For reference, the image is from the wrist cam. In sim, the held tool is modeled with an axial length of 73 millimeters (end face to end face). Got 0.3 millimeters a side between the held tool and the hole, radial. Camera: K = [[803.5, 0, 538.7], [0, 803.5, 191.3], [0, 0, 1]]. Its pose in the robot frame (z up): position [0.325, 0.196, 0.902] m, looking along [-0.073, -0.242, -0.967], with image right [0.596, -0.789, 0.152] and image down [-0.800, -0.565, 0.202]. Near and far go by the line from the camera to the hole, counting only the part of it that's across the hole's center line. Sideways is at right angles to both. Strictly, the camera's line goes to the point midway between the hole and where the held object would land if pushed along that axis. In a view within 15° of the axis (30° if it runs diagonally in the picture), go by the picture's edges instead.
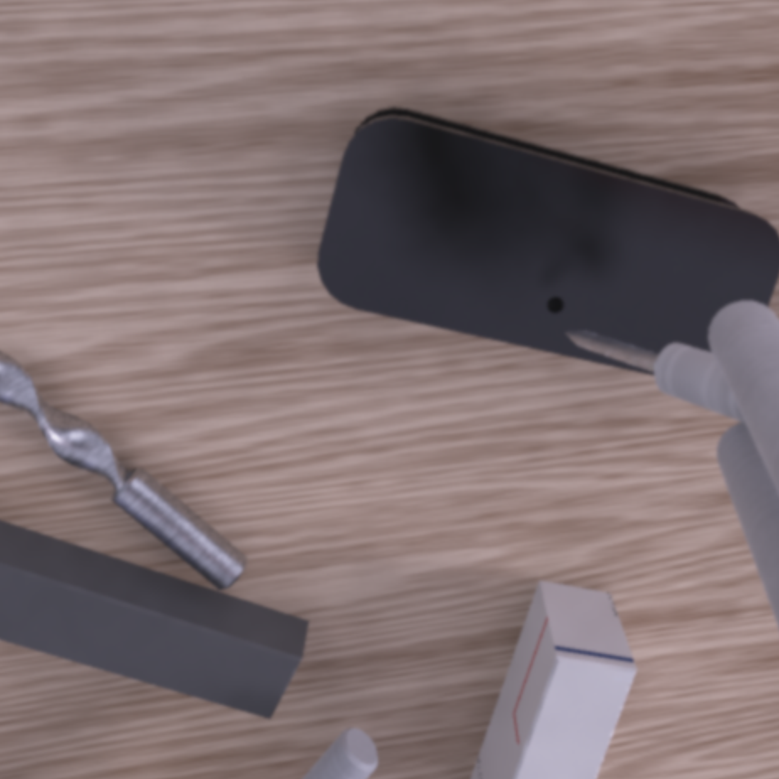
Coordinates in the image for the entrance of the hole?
[555, 304]

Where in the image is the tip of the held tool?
[566, 333]

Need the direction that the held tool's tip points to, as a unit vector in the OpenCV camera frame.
[-0.61, -0.07, 0.79]

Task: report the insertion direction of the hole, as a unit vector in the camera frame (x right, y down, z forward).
[-0.15, -0.20, 0.97]

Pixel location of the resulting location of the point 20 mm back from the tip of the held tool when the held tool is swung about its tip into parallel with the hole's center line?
[590, 381]

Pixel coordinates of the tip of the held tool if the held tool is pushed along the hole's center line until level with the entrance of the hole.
[553, 306]

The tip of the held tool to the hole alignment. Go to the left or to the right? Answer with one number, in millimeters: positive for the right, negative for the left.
0.5

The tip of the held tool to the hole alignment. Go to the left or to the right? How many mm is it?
0.5 mm right

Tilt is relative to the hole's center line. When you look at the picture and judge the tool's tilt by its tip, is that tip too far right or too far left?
The tip is too far left.

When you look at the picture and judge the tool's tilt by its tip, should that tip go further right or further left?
The tip should go further right.

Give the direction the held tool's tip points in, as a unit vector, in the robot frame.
[-0.36, 0.33, -0.87]

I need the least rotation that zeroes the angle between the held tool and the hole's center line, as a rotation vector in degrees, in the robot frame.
[-19, -22, 0]

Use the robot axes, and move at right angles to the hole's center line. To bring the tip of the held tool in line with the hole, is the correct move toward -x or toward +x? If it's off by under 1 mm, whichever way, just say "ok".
ok
